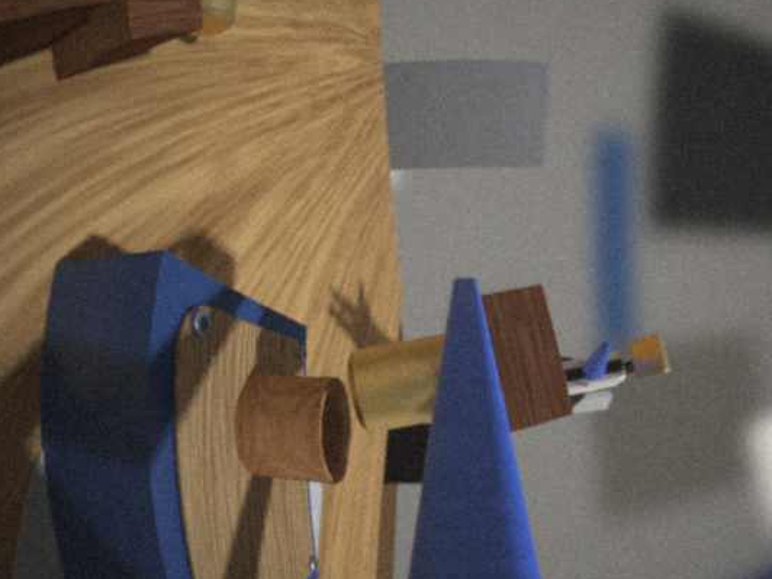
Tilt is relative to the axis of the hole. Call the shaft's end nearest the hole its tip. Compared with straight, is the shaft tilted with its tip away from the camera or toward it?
It's tilted with its tip toward the camera.

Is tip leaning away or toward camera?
toward

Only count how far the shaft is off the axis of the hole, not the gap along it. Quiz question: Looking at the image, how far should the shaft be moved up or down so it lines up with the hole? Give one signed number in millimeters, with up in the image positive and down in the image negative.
-11.8 mm

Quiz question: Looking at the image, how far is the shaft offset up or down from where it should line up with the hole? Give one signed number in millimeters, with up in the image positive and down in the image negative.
+11.8 mm

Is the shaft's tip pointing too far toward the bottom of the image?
Yes

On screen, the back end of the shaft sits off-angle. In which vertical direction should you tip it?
Down

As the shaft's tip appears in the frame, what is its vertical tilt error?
Tip tilted down
